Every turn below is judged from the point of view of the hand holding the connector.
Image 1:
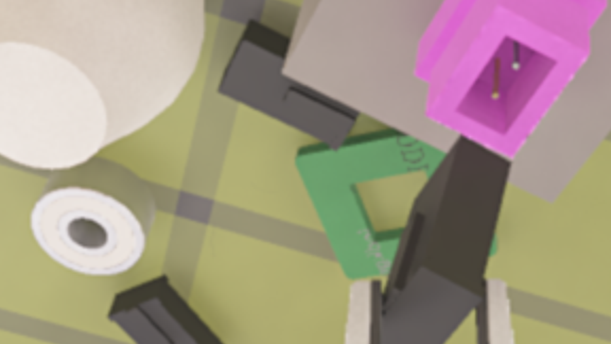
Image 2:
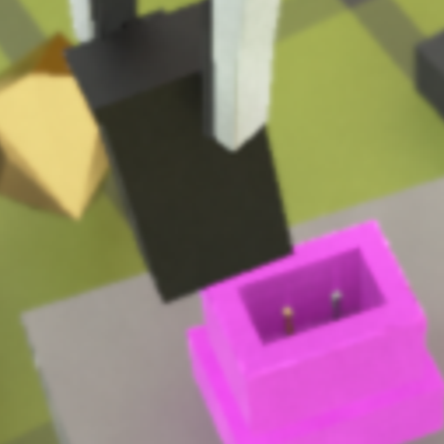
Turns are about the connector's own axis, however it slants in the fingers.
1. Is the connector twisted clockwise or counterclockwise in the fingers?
clockwise
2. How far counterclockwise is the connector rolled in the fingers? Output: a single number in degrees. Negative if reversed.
-28
